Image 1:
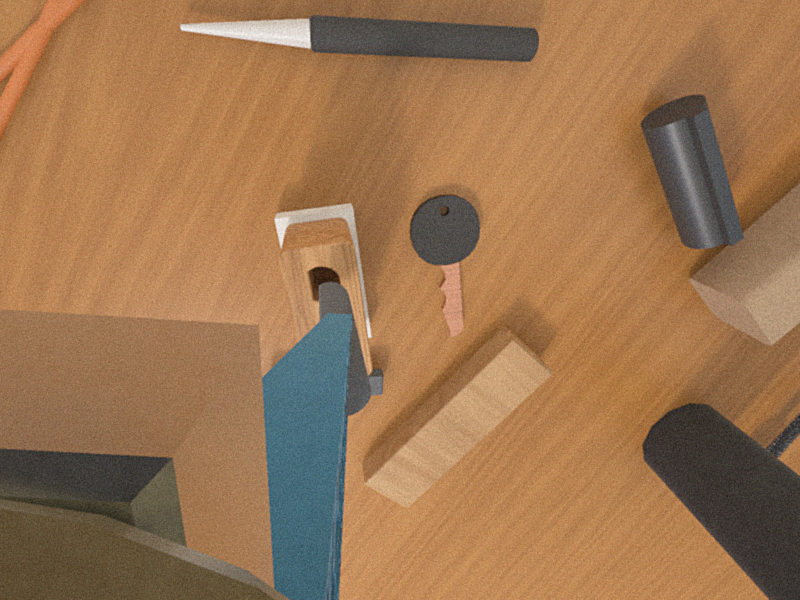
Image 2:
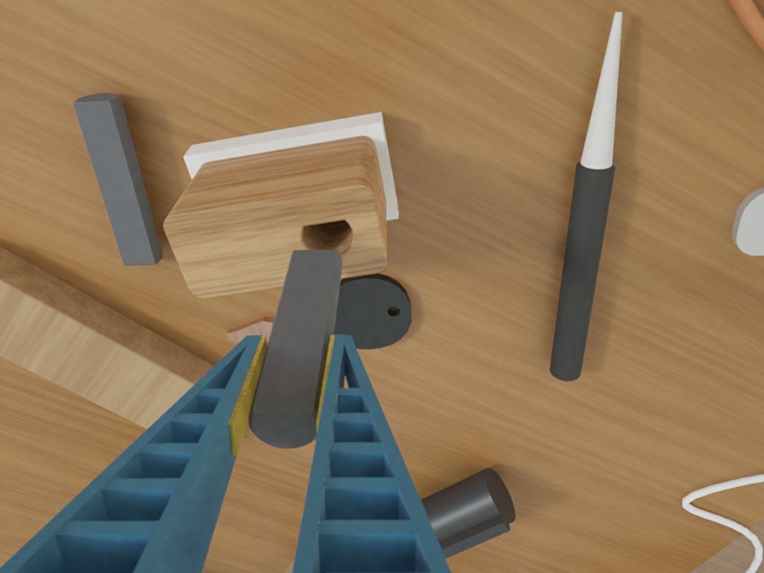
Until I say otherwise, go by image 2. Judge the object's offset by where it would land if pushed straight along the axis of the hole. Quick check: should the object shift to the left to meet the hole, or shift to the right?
It should shift to the right.
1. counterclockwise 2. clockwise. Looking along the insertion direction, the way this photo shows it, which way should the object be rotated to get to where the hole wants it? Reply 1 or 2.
1
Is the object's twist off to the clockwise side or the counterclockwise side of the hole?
clockwise
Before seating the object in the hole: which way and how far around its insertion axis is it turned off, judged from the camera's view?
clockwise 10°
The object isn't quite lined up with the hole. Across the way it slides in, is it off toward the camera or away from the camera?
away
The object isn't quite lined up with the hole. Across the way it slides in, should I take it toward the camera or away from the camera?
toward
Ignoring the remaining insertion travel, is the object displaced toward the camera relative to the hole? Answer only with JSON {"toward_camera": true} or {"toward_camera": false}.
{"toward_camera": false}
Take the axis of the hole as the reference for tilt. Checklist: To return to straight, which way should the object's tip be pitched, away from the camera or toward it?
The tip should be pitched 2° away from the camera.
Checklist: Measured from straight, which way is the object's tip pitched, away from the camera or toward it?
The tip is pitched 2° toward the camera.
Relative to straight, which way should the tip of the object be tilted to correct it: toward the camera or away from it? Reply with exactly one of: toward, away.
away
